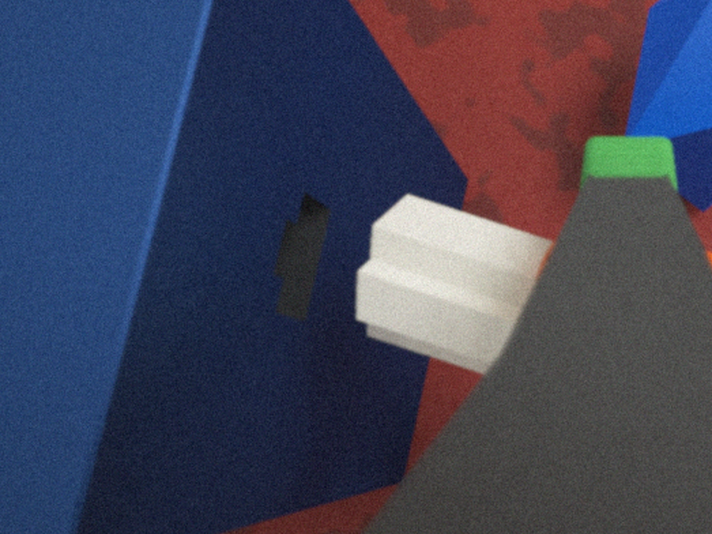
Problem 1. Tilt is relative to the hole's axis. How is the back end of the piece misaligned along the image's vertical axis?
Tilted down
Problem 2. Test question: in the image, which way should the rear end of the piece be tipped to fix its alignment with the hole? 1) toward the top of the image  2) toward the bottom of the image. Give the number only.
1
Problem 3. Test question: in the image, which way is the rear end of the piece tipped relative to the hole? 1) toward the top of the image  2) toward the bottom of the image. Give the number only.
2
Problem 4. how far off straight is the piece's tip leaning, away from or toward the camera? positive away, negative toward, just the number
+2°
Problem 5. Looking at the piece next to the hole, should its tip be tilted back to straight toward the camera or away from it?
Its tip should be tilted back toward the camera.
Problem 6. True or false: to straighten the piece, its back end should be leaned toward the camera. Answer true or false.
false
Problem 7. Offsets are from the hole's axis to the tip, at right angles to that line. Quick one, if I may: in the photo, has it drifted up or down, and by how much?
Up, 1 mm
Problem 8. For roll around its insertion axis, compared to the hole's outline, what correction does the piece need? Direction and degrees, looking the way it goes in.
Clockwise 41°
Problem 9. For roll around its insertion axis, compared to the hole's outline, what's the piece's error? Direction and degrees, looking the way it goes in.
Counterclockwise 41°
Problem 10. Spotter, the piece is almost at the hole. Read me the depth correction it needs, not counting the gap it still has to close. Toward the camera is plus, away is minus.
-6 mm
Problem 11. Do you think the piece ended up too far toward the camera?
Yes
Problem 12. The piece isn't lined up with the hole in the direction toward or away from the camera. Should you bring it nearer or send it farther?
Farther
